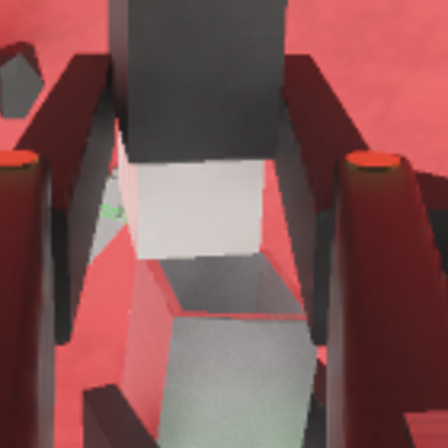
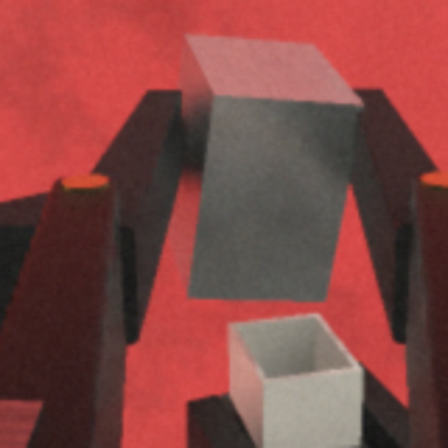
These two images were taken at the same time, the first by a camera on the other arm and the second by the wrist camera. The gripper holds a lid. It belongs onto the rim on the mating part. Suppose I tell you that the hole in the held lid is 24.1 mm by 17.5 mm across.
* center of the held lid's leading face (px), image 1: [225, 280]
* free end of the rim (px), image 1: [185, 215]
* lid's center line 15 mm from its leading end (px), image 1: [212, 374]
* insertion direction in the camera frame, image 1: [0.02, -0.91, -0.40]
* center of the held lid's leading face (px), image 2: [239, 256]
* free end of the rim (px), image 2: [292, 345]
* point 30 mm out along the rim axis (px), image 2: [293, 161]
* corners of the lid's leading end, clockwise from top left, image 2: [161, 214], [283, 219], [325, 303], [186, 300]
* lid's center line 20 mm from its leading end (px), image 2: [257, 137]
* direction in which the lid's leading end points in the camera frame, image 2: [-0.14, 0.92, 0.37]
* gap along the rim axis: 13.7 mm
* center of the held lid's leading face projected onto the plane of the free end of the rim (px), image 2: [240, 336]
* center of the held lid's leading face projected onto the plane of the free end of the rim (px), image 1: [229, 194]
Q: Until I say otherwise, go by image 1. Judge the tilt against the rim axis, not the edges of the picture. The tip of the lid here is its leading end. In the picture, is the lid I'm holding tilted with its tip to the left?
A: No
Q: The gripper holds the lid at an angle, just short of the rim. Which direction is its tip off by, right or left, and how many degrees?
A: Right, 5 degrees
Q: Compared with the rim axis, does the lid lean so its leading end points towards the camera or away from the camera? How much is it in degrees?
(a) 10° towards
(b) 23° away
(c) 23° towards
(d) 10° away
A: d
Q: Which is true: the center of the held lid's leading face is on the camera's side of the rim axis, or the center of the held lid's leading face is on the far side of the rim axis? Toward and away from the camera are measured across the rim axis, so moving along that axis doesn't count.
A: far side
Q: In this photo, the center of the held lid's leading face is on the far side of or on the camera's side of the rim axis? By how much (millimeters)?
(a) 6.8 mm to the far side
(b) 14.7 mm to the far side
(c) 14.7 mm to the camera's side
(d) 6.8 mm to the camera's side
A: a
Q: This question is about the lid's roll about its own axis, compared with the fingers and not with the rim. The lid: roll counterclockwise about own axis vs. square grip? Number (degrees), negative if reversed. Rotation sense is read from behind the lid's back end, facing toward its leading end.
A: 12
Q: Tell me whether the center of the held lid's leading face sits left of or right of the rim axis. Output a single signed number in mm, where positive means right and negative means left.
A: 5.9
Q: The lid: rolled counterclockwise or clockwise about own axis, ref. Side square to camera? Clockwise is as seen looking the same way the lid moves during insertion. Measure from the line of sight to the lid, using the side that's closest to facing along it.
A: clockwise
